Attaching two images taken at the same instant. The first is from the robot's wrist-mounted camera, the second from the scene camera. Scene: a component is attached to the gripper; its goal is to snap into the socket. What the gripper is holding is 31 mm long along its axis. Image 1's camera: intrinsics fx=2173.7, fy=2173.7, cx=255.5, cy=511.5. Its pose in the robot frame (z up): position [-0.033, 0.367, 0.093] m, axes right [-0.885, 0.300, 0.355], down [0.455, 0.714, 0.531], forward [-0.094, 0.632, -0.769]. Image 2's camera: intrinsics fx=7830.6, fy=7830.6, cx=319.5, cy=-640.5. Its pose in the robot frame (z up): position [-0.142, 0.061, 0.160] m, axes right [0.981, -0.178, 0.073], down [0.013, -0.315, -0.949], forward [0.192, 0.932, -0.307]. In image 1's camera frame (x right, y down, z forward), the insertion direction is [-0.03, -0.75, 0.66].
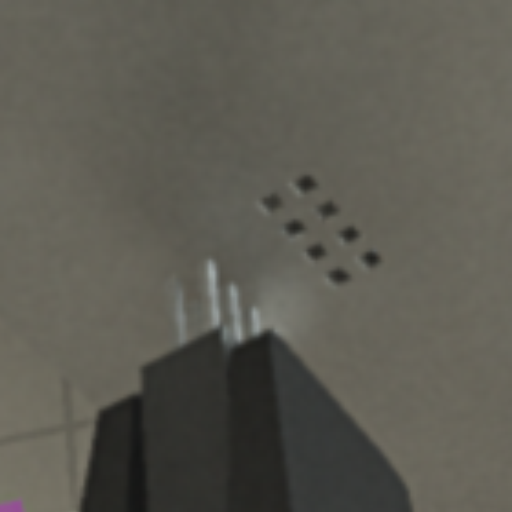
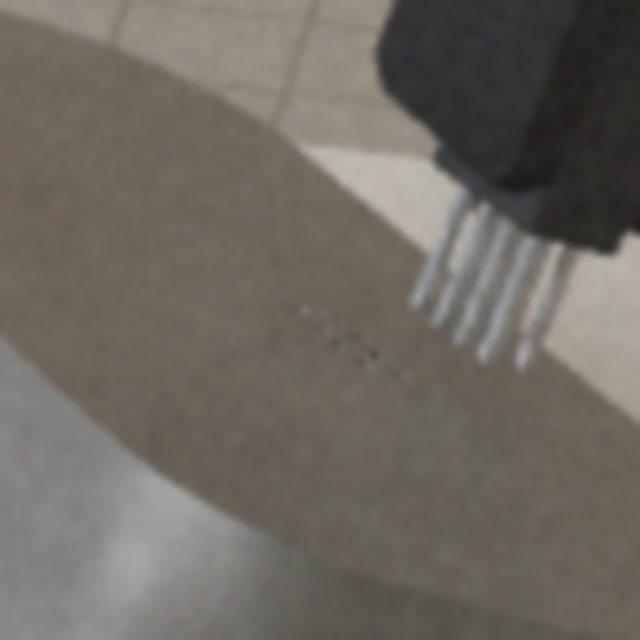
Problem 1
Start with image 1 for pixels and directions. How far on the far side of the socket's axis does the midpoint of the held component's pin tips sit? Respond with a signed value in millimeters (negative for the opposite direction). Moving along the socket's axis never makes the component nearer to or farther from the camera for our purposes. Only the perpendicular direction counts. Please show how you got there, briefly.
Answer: Image 1: tip at [222, 307], socket at [321, 233]
Image 2: tip at [470, 341], socket at [347, 340]
Let g be the gap along the axis, d the offset away from image 1's camera, and s the offset to the right in image 1
s ≈ -6.6 mm
In image 1 it looks 4.2 mm out along the axis: 0.66 g + 0.75 d + 0.03 s = 4.2
In image 2 it looks 2.8 mm out along the axis: 0.98 g + 0.21 d - 0.02 s = 2.8
Solving: g = 1.8 mm, d = 4.3 mm
Final answer: 4.3
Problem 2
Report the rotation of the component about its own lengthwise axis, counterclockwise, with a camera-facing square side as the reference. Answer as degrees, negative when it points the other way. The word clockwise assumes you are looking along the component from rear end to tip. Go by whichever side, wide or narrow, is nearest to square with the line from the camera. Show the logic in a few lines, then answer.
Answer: Across its tip, its midline runs from [201, 319] to [243, 296]
Square to the camera, that would run from [197, 310] to [248, 305]
So it's rolled about 30° counterclockwise
Final answer: 30
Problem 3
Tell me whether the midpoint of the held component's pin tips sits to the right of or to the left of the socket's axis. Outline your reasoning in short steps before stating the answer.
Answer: Tip at [222, 307], socket at [321, 233]
Gap along the axis ≈ 1.8 mm
Pushed straight in, it lands at [222, 288]
Its miss has a component of 102.9 px left
Scale that way ≈ 15.51 px/mm
Offset = 102.9 / 15.51 = 6.6 mm
Final answer: Left
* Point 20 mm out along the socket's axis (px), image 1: [340, 462]
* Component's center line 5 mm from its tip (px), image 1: [228, 362]
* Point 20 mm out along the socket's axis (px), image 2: [498, 11]
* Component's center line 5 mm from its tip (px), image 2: [503, 258]
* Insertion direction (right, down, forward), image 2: [-0.41, 0.91, 0.10]
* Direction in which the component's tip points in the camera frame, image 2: [-0.37, 0.93, 0.08]
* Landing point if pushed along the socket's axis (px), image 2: [456, 370]
